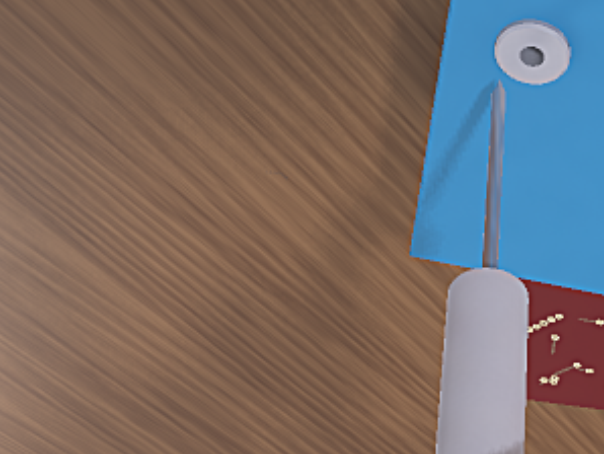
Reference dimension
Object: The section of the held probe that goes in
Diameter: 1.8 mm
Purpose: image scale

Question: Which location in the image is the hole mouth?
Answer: [532, 56]

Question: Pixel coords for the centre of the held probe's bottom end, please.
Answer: [499, 81]

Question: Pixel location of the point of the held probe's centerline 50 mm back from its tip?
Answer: [484, 370]

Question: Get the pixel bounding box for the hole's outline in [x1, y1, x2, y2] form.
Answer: [519, 46, 544, 66]

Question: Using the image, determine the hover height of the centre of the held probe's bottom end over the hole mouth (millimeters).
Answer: 1 mm

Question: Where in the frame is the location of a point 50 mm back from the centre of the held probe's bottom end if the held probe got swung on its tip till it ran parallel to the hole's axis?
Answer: [454, 398]

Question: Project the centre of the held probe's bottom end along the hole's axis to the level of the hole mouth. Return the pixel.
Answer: [500, 75]

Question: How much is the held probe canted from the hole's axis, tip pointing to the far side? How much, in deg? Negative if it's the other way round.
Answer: 6

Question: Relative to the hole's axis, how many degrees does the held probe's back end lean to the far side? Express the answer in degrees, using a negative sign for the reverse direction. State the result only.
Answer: -6

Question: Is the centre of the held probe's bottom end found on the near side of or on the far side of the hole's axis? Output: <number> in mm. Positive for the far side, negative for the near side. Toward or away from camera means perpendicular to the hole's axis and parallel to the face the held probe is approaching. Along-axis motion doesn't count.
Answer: 4

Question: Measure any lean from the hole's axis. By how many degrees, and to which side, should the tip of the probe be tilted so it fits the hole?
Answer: 3° to the right

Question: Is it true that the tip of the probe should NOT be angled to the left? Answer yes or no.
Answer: yes

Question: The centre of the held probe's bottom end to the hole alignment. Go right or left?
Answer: Right
